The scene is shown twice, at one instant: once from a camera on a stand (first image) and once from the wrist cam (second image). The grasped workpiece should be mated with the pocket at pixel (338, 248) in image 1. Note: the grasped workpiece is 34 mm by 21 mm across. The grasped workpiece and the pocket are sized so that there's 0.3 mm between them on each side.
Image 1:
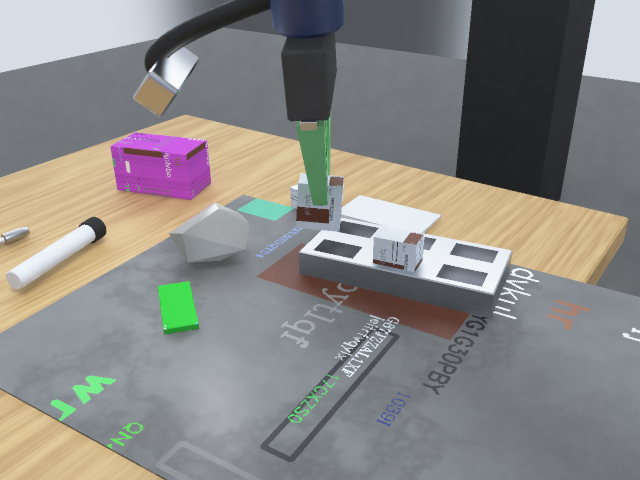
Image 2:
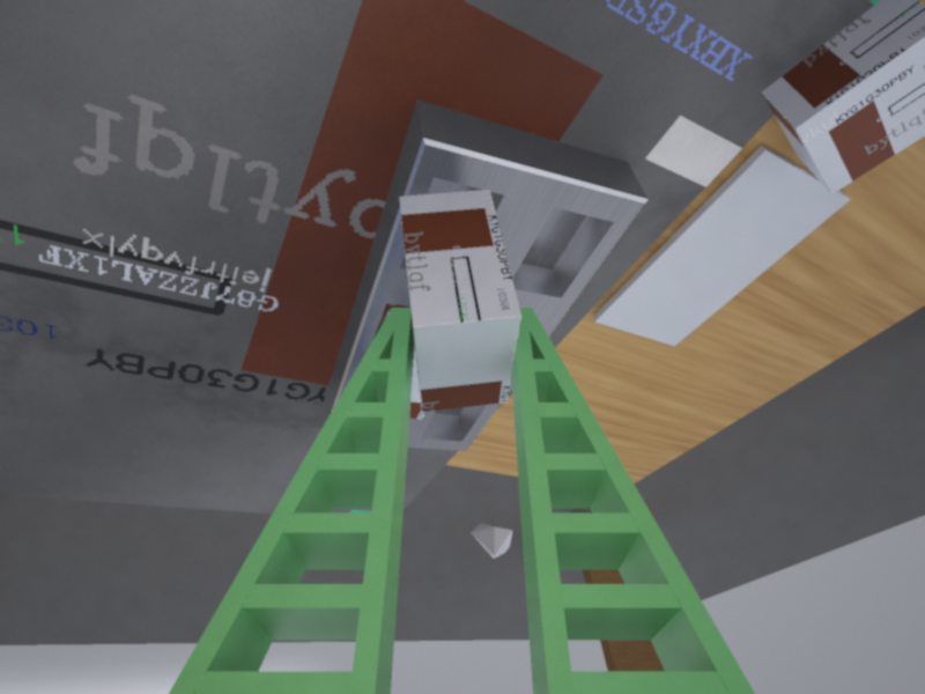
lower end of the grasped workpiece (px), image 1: x=318, y=224
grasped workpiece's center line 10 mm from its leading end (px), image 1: x=319, y=212
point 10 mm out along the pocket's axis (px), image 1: x=338, y=237
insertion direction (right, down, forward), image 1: [0.01, 0.89, 0.47]
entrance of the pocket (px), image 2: x=449, y=233
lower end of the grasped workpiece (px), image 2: x=445, y=246
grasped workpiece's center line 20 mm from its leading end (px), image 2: x=455, y=306
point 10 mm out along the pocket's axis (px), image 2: x=453, y=255
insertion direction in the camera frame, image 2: [-0.12, -0.77, 0.62]
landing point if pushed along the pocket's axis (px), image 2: x=436, y=191
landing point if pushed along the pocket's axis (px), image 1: x=318, y=249
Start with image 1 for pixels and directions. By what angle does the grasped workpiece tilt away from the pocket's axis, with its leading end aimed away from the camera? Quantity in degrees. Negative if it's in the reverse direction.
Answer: 0
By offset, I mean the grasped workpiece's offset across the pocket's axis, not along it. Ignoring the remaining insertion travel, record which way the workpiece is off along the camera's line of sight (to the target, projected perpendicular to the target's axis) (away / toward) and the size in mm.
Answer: Toward, 2.2 mm
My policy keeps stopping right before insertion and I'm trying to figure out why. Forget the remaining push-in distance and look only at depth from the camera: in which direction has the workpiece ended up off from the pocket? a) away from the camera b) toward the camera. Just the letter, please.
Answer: b
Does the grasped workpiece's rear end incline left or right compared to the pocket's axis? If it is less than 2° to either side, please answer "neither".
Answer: right
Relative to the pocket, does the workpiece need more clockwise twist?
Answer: Yes.
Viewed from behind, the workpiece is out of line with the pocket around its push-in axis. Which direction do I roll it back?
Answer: Clockwise
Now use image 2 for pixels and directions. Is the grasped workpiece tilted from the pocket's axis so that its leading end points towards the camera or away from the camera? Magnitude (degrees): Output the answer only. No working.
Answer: 4° towards
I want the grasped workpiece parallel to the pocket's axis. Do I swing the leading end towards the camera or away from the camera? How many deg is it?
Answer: 4° away
